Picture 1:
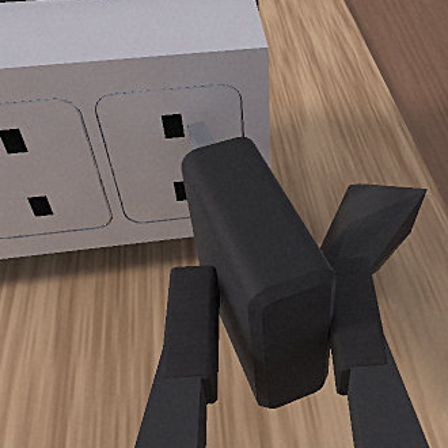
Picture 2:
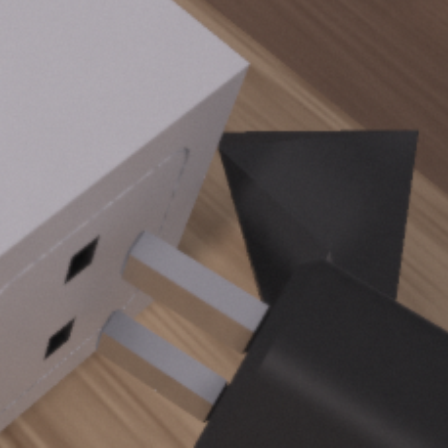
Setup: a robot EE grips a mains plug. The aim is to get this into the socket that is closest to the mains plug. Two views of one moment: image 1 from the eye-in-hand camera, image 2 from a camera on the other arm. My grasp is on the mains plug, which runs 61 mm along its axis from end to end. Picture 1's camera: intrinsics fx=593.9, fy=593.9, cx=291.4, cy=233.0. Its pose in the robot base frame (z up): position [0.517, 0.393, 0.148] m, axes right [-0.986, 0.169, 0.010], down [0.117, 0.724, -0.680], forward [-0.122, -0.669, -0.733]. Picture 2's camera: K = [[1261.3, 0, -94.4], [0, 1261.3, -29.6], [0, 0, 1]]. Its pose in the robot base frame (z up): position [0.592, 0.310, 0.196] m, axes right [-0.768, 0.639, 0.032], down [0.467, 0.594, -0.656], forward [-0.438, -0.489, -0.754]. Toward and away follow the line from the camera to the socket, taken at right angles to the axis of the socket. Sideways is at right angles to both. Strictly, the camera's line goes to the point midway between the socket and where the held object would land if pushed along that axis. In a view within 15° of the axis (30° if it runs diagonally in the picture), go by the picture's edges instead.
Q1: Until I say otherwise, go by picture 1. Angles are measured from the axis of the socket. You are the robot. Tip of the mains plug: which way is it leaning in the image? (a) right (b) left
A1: b

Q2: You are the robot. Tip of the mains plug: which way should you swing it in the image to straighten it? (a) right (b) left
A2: a

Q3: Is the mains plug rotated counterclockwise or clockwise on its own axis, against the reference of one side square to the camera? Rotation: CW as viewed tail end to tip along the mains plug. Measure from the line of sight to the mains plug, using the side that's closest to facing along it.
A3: clockwise

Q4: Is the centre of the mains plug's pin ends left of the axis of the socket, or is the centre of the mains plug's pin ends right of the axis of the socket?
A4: right

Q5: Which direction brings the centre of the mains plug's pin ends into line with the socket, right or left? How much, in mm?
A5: 5.7 mm left

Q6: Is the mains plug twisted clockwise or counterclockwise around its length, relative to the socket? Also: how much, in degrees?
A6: 1.0° counterclockwise
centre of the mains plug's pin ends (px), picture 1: (201, 165)
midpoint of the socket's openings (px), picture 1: (178, 160)
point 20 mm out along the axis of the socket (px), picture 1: (182, 213)
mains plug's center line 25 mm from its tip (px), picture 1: (234, 229)
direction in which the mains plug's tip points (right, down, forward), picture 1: [-0.40, -0.68, 0.62]
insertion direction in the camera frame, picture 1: [-0.17, -0.72, 0.67]
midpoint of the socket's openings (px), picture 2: (70, 301)
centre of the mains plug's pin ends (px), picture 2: (116, 292)
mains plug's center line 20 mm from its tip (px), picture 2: (256, 382)
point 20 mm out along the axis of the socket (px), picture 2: (186, 421)
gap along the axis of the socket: 2.8 mm
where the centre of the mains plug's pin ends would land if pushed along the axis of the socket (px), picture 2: (100, 276)
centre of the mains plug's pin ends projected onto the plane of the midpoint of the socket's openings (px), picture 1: (200, 158)
